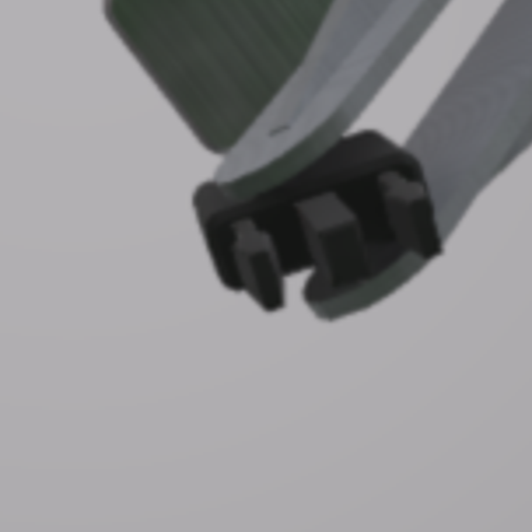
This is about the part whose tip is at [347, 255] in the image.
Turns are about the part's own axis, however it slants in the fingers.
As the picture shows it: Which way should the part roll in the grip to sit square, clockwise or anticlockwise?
anticlockwise
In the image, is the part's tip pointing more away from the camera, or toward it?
toward
